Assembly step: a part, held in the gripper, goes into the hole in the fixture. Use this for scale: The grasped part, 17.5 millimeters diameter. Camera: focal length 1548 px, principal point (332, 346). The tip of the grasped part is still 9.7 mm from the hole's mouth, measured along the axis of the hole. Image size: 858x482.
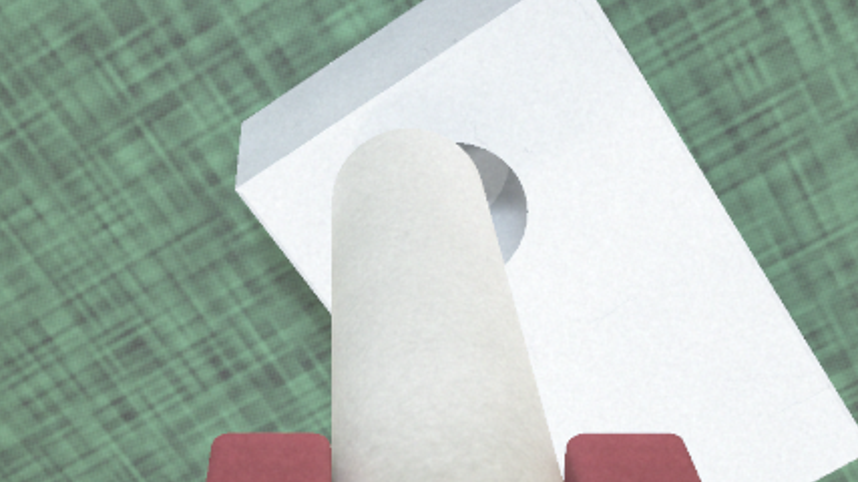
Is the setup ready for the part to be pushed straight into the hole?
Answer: Not yet. Tilt the part's rear end 3 degrees further from the camera, pivoting on its tip. Shift the part 4.4 mm to the right and 7.1 mm further from the camera. Then guide it straight in.
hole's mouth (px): (448, 217)
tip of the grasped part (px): (407, 201)
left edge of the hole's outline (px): (370, 232)
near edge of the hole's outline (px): (435, 143)
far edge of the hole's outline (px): (461, 287)
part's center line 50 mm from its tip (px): (433, 395)
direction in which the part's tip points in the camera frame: [0.00, -0.42, 0.91]
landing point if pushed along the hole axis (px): (402, 170)
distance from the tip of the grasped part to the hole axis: 8.3 mm
